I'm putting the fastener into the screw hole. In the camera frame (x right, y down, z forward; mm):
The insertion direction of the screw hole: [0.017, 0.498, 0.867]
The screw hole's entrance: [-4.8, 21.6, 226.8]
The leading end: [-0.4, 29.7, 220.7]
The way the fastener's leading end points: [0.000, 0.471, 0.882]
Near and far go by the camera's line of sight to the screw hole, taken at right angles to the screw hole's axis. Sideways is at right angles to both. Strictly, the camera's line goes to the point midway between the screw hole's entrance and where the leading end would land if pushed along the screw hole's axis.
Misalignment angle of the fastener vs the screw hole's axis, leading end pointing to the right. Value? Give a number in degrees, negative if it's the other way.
-1
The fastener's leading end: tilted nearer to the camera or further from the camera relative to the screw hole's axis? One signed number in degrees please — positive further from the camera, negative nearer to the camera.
2
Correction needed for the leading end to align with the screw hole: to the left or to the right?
left
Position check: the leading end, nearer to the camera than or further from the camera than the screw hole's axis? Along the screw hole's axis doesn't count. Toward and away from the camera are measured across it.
nearer
